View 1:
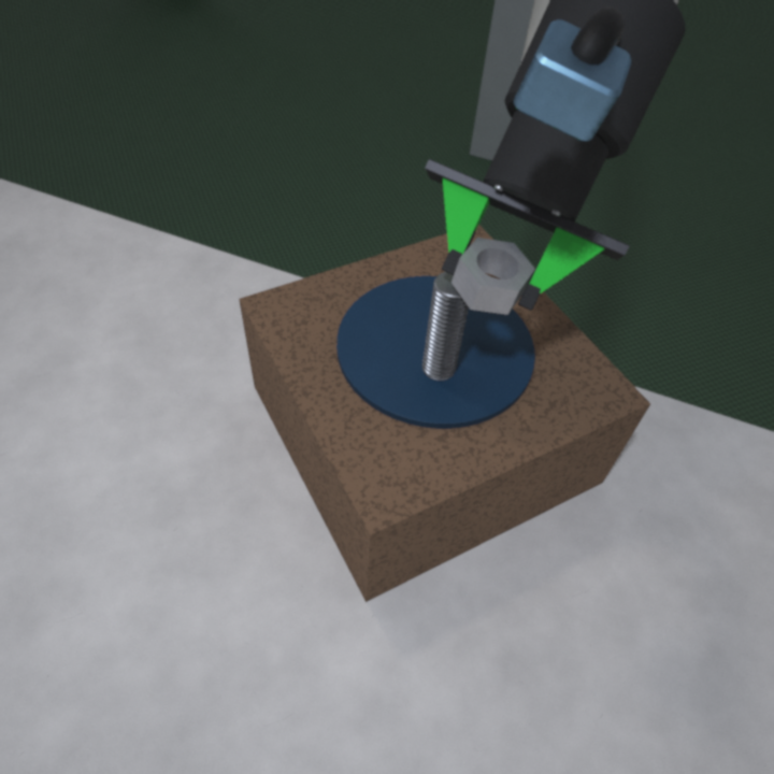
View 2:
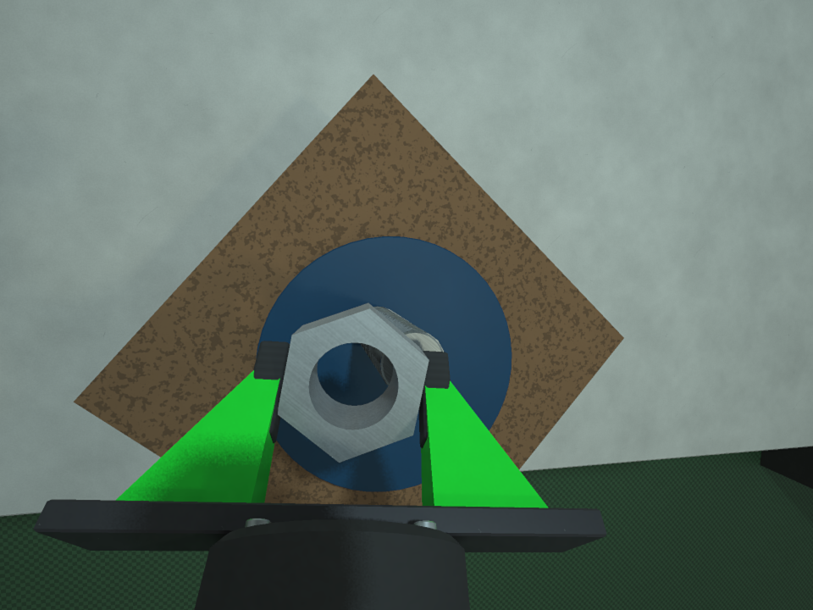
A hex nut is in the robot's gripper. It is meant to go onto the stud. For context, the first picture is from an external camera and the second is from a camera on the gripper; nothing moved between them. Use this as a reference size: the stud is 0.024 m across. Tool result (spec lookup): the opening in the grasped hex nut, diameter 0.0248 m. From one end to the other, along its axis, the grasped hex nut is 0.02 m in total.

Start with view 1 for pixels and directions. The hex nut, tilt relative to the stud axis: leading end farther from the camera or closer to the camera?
Farther
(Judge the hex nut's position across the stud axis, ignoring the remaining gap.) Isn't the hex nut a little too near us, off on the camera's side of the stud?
Yes
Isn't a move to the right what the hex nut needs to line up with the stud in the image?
No
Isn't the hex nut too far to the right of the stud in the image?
Yes
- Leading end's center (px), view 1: [487, 288]
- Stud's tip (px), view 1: [453, 283]
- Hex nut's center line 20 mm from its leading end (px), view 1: [497, 264]
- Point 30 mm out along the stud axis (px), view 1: [460, 243]
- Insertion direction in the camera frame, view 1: [-0.05, 0.62, 0.78]
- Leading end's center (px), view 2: [355, 368]
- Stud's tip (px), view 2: [413, 363]
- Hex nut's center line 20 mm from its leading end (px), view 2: [354, 386]
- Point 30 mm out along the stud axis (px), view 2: [440, 390]
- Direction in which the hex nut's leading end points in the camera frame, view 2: [-0.11, -0.08, 0.99]
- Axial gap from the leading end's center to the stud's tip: 4 mm
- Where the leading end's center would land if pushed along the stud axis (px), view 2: [354, 366]
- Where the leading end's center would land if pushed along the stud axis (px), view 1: [486, 292]
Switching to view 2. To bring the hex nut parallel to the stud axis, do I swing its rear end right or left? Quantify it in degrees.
Right, 7.3°
